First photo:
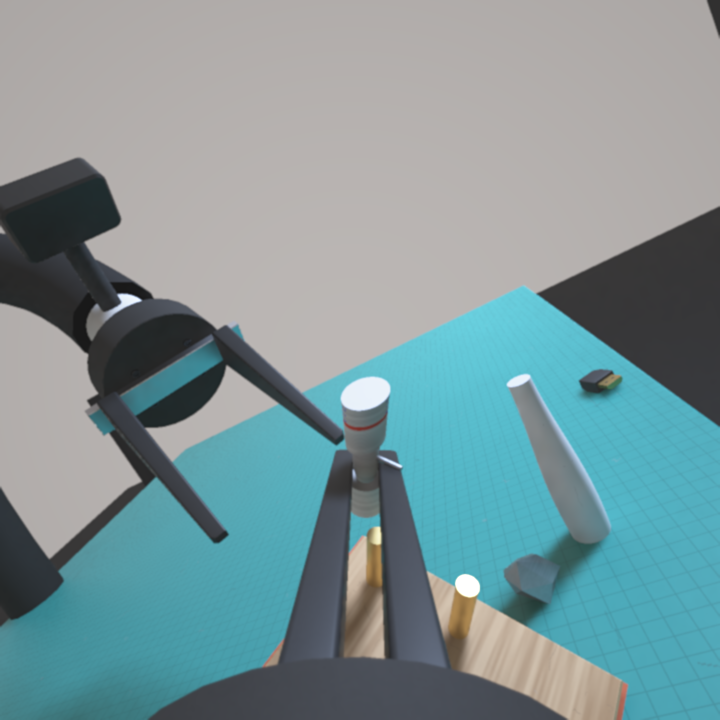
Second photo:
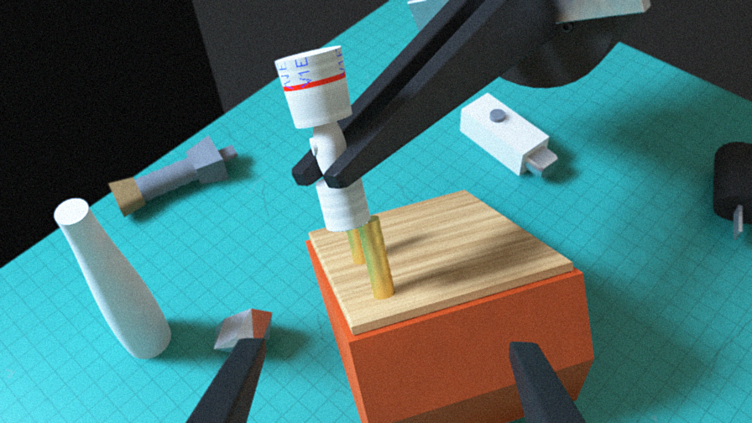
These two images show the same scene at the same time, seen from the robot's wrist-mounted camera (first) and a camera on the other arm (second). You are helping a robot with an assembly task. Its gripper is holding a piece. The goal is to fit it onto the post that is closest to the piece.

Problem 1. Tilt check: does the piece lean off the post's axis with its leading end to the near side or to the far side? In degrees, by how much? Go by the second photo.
0.6° to the far side
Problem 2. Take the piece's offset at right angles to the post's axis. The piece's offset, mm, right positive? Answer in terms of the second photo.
-6.1 mm
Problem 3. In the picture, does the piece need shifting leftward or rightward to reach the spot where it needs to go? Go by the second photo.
It needs shifting rightward.
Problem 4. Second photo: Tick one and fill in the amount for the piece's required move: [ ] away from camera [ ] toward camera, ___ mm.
Away from camera, 10.5 mm
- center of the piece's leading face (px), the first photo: (365, 503)
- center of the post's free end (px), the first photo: (376, 535)
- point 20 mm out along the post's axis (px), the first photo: (377, 498)
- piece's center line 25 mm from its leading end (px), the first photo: (365, 455)
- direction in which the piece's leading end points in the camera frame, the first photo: [0.01, 0.84, 0.54]
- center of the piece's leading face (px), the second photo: (348, 223)
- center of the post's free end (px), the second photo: (367, 219)
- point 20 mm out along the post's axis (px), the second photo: (354, 160)
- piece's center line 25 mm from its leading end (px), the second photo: (330, 145)
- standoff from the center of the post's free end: 3.7 mm
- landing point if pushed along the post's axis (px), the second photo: (351, 234)
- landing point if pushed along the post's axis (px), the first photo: (365, 509)
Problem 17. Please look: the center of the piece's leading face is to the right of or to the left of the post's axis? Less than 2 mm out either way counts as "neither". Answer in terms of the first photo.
left
